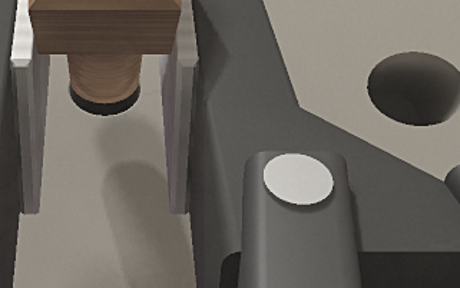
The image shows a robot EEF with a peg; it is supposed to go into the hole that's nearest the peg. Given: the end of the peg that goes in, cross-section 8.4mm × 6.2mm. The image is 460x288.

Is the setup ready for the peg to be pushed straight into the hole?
Yes. It's lined up and straight, so push it straight in.
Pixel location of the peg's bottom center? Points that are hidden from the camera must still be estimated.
[104, 79]
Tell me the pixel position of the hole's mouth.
[104, 88]
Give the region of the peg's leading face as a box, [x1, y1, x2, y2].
[74, 58, 134, 99]
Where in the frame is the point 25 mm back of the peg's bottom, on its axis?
[104, 19]
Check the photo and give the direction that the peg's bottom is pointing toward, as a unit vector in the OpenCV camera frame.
[0.00, 0.36, 0.93]
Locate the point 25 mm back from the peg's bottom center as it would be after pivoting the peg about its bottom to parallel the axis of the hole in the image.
[103, 19]
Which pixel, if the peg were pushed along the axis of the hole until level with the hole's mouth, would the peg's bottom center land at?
[104, 89]
